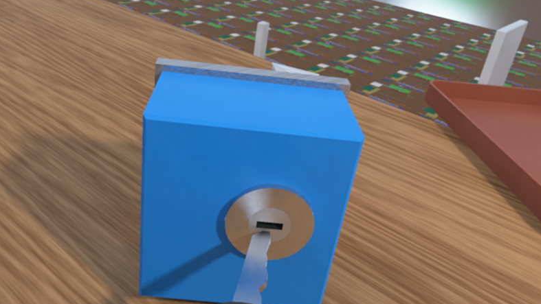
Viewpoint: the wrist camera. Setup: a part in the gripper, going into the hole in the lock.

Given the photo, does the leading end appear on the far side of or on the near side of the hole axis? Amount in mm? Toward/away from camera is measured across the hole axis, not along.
far side, 2.2 mm

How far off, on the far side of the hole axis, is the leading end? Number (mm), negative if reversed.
2.2

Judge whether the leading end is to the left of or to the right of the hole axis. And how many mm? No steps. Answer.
left, 1.3 mm

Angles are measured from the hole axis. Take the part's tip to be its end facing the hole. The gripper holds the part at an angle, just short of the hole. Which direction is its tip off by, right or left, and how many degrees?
Right, 11 degrees

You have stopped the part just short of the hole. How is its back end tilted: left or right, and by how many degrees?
Left, 11°

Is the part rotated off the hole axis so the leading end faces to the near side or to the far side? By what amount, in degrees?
far side, 2°

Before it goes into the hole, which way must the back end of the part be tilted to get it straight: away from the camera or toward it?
The back end must be tilted 2° away from the camera.

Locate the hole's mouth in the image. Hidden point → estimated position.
(269, 225)

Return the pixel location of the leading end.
(266, 233)

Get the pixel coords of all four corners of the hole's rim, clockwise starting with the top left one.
(256, 221), (283, 223), (282, 230), (255, 227)

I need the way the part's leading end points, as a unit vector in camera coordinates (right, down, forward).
[0.21, -0.44, 0.87]

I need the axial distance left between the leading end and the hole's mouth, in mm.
1.4 mm

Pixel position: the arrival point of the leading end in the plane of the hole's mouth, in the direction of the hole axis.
(265, 231)

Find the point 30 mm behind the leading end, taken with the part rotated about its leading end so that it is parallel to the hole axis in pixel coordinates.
(270, 303)

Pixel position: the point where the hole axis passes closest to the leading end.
(269, 228)
